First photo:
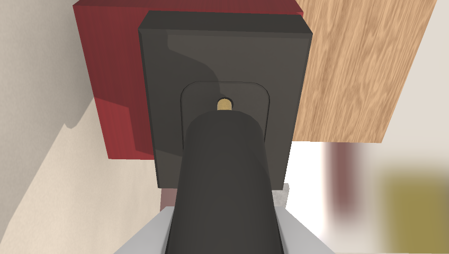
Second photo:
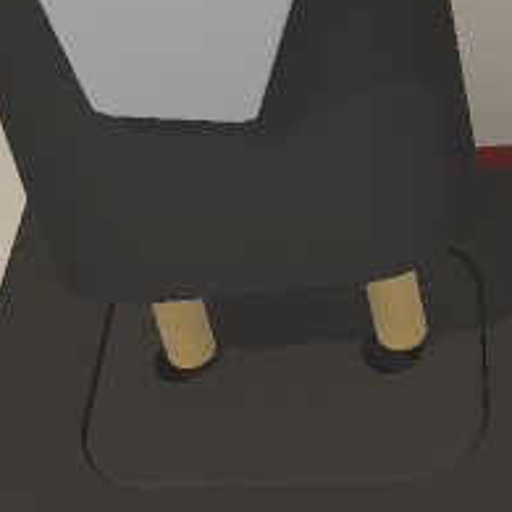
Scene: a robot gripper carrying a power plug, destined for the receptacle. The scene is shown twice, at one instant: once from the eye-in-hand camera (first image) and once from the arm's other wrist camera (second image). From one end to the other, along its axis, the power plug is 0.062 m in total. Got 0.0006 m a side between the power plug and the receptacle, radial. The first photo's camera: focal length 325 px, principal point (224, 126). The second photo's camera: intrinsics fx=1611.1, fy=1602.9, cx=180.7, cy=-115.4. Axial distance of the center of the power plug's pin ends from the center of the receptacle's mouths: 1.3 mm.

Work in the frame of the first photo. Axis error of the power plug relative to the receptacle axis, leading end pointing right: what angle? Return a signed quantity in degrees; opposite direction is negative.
0
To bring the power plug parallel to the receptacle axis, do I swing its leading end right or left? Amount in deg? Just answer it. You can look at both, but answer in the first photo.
0 deg
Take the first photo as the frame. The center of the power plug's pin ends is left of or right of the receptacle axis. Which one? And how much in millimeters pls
right, 0.1 mm
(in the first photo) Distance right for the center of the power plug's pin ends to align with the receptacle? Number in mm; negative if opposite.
-0.1
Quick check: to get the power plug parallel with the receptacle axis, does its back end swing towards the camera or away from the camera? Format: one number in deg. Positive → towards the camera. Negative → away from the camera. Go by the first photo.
1
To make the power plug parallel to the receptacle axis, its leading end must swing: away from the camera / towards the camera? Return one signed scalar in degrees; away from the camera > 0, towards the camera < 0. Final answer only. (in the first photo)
1
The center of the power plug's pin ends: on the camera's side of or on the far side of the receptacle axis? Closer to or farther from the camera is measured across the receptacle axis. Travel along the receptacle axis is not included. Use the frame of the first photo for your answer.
camera's side
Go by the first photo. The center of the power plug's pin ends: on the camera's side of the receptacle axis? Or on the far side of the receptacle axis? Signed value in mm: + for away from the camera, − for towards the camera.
-1.2
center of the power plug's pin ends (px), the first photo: (224, 128)
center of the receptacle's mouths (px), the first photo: (224, 128)
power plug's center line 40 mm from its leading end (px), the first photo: (224, 232)
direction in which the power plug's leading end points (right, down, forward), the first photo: [0.00, -0.60, 0.80]
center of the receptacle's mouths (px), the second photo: (285, 354)
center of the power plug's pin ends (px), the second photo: (296, 344)
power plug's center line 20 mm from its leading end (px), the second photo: (251, 173)
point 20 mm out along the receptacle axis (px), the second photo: (246, 185)
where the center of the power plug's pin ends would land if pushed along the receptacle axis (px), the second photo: (298, 354)
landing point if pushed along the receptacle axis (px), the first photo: (224, 125)
